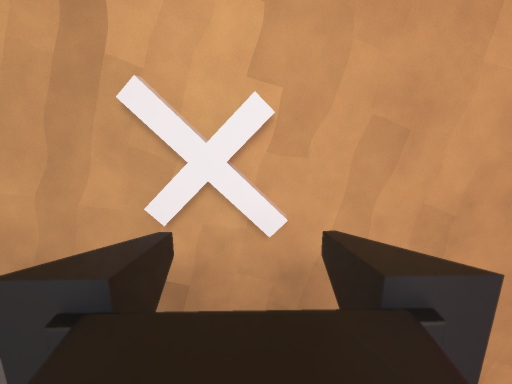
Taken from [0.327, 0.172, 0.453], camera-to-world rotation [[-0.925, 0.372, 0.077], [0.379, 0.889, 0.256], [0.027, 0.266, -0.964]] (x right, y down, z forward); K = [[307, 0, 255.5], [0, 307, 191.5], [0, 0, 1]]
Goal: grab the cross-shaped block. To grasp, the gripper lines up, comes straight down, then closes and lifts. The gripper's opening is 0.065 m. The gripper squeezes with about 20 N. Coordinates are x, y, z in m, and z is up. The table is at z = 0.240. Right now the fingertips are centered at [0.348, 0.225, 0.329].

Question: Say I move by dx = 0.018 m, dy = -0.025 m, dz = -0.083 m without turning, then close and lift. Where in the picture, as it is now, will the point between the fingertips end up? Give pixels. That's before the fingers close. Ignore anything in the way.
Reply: [209, 170]

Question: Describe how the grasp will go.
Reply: It's held firmly, and lifts cleanly.

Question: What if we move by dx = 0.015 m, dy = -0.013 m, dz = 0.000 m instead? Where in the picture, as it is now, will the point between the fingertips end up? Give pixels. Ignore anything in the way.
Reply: [204, 231]

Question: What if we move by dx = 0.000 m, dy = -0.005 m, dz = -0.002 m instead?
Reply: [243, 230]
